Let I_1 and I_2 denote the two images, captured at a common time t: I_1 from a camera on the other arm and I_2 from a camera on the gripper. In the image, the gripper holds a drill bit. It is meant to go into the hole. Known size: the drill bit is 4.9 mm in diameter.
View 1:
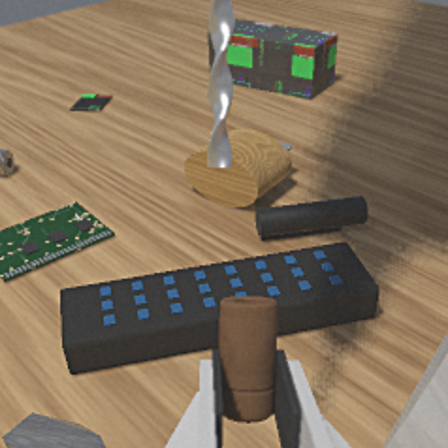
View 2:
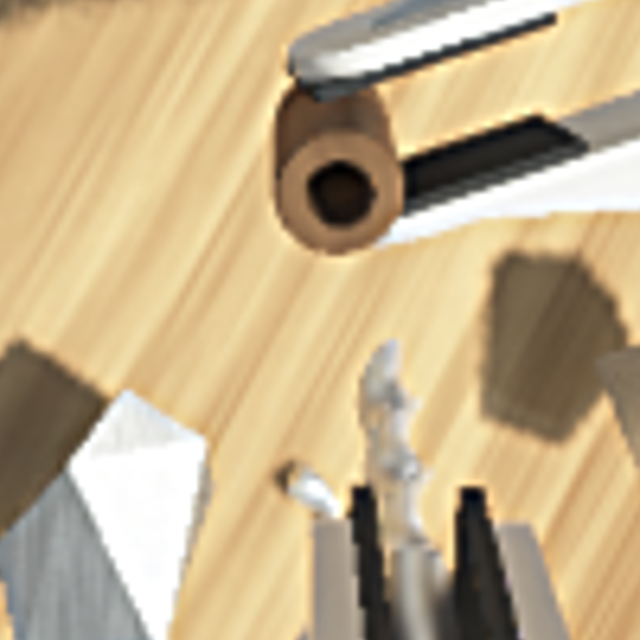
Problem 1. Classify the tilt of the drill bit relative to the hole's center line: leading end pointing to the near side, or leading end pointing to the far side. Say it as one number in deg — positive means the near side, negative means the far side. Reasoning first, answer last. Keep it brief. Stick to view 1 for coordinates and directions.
Leading end at x=219, y=167
20 mm back along its center line: x=221, y=58
If it were straight, that would be at x=220, y=58
The difference has a component of 0.1 px to the far side
At about 1.24 px/mm, that's 0.1 / 1.24 = 0.1 mm
Its tail end leans asin(0.1 / 20) = 0° that way
Answer: 0
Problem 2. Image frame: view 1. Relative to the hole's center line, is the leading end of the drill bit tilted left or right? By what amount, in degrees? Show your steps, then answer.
Leading end at x=219, y=167
20 mm back along its center line: x=221, y=58
If it were straight, that would be at x=220, y=58
The difference has a component of 0.4 px right
At about 5.35 px/mm, that's 0.4 / 5.35 = 0.1 mm
Its tail end leans asin(0.1 / 20) = 0° that way
Answer: 0°
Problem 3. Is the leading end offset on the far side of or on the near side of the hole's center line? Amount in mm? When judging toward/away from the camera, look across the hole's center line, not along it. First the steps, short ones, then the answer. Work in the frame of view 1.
View 1: leading end at x=219, y=167, hole at x=248, y=300
View 2: leading end at x=384, y=366, hole at x=338, y=195
Let g be the gap along the axis, d the offset away from view 1's camera, and s the offset to the right in view 1
s ≈ -6.3 mm
In view 1 it looks 25.3 mm out along the axis: 0.99 g + 0.16 d = 25.3
In view 2 it looks 2.1 mm across the axis (right is positive): -0.99 d - 0.11 s = 2.1
Solving: g = 25.8 mm, d = -1.4 mm
Answer: Near side, 1.4 mm
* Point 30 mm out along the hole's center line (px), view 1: x=252, y=146
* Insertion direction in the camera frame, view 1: [-0.01, 0.99, 0.16]
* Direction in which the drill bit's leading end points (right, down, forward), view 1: [-0.02, 0.99, 0.15]
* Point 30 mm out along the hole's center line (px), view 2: x=351, y=314
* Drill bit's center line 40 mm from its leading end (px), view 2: x=416, y=619
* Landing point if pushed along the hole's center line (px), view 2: x=369, y=257
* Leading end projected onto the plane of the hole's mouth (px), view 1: x=217, y=300
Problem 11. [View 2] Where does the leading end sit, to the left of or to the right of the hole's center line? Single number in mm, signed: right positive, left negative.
2.0
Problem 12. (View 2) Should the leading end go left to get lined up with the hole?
Yes
